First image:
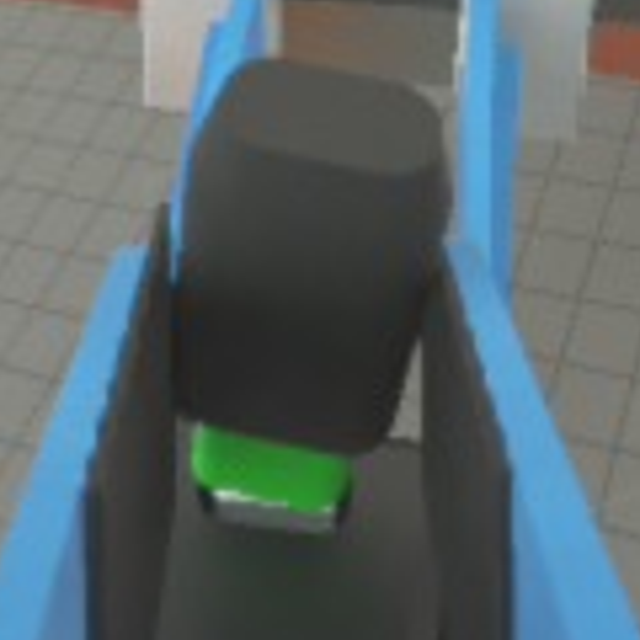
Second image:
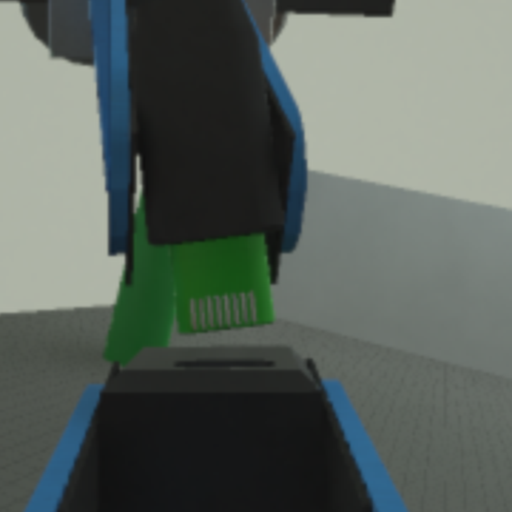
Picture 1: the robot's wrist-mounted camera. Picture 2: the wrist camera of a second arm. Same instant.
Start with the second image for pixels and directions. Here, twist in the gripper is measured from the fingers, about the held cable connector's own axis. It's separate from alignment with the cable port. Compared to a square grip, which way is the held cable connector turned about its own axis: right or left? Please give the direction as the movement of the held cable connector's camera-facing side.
Left
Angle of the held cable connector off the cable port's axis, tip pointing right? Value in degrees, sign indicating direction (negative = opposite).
7
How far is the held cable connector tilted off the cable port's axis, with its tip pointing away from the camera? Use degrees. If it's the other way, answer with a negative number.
-1
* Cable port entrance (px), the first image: (275, 488)
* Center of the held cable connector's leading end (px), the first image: (268, 465)
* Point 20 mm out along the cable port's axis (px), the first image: (270, 340)
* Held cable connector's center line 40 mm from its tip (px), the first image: (327, 132)
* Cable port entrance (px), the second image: (224, 363)
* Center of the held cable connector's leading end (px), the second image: (226, 327)
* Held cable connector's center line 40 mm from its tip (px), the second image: (190, 16)
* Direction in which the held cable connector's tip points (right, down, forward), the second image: [0.12, 0.97, -0.19]
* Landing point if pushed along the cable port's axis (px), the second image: (227, 363)
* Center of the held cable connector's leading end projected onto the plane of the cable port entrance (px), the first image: (269, 494)
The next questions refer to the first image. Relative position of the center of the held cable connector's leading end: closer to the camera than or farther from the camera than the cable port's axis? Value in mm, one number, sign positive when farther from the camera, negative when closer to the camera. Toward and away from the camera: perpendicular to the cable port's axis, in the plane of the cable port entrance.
0
